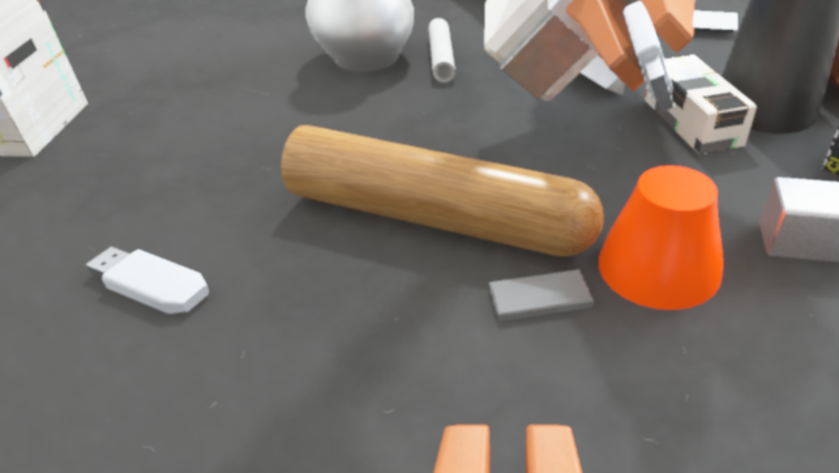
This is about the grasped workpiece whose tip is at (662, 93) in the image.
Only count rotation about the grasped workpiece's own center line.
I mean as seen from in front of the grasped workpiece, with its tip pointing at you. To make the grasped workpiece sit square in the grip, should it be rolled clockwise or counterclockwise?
Counterclockwise
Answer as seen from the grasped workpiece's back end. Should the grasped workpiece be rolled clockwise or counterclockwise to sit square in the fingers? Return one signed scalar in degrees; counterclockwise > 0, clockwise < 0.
-23
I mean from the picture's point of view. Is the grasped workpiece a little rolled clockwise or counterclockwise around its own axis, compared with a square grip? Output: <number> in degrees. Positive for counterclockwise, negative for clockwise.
-23
